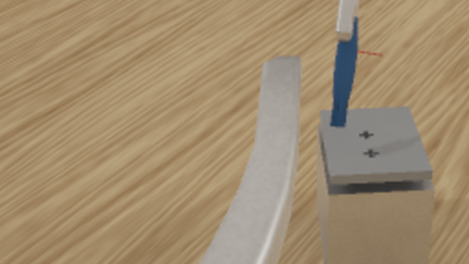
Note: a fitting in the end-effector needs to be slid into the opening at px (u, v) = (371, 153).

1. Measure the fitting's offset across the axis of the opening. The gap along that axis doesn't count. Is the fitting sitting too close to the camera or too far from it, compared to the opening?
Too close
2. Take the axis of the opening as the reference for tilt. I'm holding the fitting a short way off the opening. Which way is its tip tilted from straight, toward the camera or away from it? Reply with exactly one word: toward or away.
toward
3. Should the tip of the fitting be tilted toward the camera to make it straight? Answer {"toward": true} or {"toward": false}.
{"toward": false}
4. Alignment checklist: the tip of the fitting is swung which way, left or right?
left
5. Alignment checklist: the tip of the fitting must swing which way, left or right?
right
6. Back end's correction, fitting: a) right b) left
b
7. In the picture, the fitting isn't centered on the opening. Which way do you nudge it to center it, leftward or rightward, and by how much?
Rightward, 10 mm
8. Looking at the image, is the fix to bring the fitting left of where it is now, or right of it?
The fix is to bring it right.
